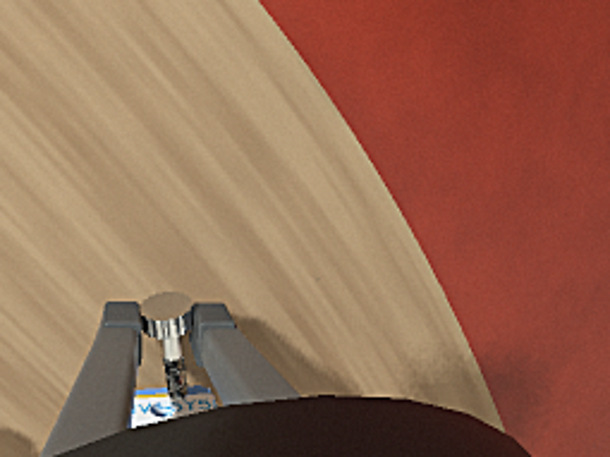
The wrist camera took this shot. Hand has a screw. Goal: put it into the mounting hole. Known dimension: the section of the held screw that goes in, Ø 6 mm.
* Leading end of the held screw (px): [178, 393]
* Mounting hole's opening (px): [162, 409]
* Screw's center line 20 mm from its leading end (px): [170, 338]
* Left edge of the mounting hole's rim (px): [149, 409]
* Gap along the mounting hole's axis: 1.9 mm
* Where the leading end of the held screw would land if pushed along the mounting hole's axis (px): [178, 399]
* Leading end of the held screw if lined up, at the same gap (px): [162, 403]

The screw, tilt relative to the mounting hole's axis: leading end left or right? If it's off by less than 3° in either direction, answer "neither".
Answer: Right

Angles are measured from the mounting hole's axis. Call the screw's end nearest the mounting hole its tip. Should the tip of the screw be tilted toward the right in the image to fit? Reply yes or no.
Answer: no

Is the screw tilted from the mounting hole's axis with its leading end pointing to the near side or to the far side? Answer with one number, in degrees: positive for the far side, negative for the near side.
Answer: 7

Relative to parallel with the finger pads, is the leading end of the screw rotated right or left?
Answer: Right

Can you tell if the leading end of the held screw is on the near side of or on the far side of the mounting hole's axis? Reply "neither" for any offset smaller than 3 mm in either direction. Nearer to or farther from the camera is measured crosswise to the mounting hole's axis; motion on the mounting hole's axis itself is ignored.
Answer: Far side

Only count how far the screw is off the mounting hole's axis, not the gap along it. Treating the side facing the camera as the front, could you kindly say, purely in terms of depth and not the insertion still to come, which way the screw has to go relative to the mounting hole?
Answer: Toward the front
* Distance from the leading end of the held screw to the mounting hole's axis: 6.7 mm
